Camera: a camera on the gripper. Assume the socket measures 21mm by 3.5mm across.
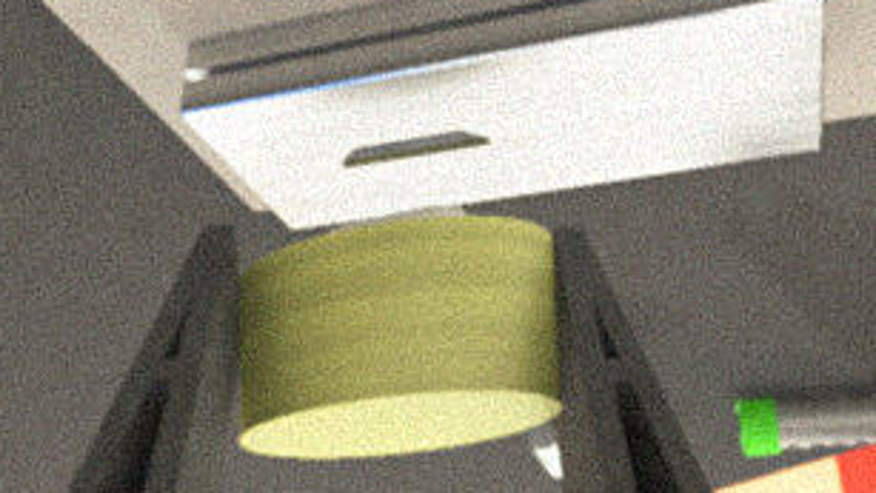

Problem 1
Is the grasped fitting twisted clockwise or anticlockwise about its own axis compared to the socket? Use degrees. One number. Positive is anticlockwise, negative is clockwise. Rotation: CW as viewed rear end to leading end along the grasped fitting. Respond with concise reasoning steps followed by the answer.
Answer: Across its leading end, its midline runs from (326, 232) to (455, 204)
Matched to the socket, that would run from (324, 230) to (457, 206)
So it's rolled about 4° anticlockwise
=> 4
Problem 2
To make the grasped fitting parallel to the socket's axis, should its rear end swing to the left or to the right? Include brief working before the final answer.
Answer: Leading end at (389, 218)
20 mm back along its center line: (394, 361)
If it were straight, that would be at (388, 361)
The difference has a component of 5.5 px to the right
At about 7.97 px/mm, that's 5.5 / 7.97 = 0.7 mm
Its rear end leans asin(0.7 / 20) = 2° that way, so its leading end points to the left
=> left
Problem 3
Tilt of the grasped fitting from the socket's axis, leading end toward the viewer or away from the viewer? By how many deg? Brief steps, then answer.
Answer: If it were straight, the grasped fitting would be seen about 63° from end-on
It's seen about 64° from end-on
Its rear end leans 64 - 63 = 1° away from the viewer, so its leading end points toward the viewer
=> toward, 1 degree
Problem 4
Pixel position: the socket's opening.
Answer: (411, 148)
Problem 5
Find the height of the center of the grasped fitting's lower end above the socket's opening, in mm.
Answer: 11.2 mm
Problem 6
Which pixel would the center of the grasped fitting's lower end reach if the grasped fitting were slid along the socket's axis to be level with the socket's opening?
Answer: (390, 147)
